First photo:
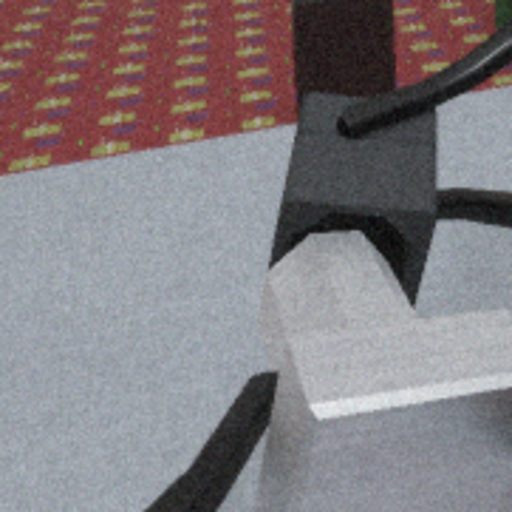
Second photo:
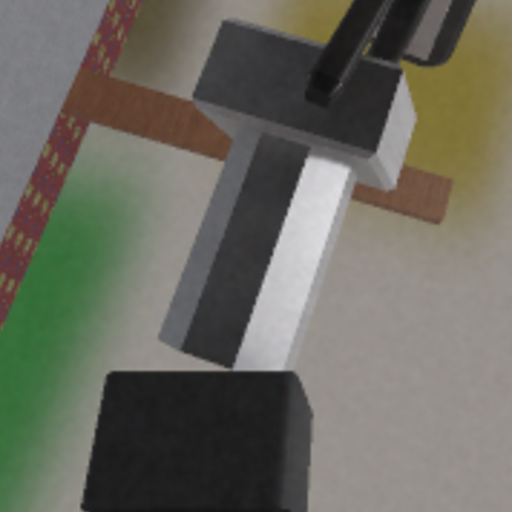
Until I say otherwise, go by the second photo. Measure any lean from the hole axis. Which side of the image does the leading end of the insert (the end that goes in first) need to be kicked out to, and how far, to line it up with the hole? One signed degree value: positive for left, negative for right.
-14°

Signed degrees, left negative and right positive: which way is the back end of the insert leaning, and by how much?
+14°

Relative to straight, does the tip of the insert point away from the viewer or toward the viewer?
away

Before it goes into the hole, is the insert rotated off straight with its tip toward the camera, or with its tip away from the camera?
It's rotated with its tip away from the camera.

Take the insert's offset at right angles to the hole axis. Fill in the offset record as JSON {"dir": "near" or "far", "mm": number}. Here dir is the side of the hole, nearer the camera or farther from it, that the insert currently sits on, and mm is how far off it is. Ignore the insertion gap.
{"dir": "far", "mm": 3.2}
